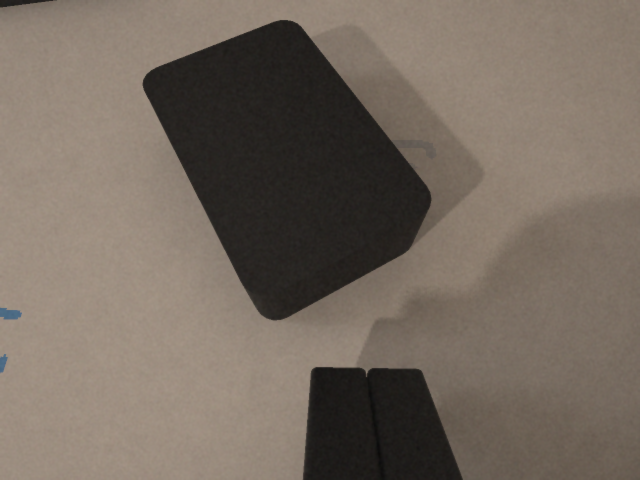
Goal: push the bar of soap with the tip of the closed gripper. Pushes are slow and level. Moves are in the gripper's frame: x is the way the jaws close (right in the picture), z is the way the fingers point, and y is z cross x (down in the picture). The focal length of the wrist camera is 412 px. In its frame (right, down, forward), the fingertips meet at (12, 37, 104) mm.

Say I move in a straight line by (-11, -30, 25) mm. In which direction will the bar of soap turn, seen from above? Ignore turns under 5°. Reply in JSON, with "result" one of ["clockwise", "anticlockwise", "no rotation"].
{"result": "no rotation"}

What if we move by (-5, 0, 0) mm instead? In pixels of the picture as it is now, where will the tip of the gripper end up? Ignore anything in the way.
(347, 385)

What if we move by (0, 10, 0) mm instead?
(364, 418)

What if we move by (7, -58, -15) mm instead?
(421, 158)

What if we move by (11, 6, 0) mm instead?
(406, 405)
